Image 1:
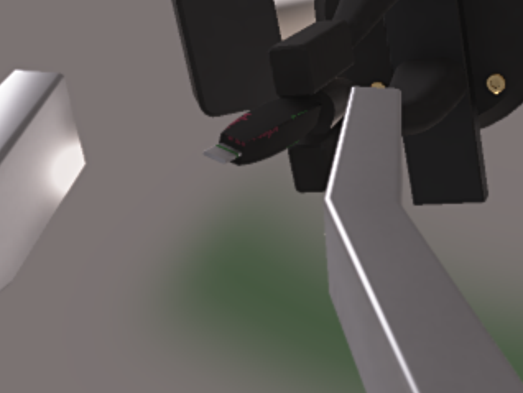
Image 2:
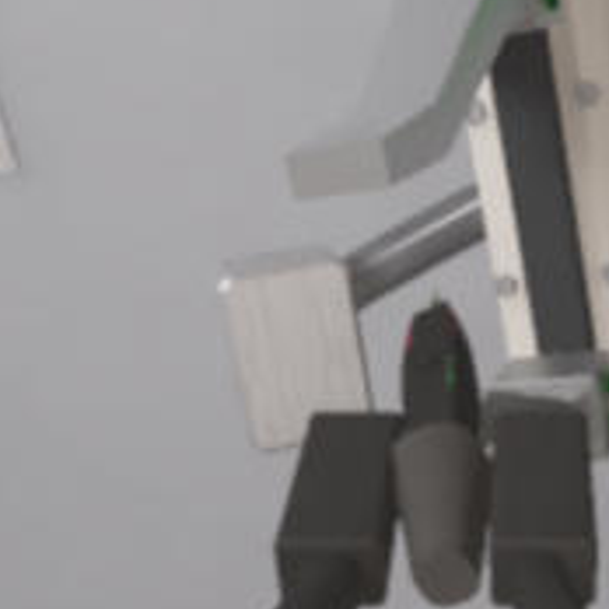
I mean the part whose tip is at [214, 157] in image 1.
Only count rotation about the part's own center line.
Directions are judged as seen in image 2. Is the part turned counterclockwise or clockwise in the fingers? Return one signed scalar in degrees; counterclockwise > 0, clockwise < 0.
25
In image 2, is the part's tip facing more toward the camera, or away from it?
away
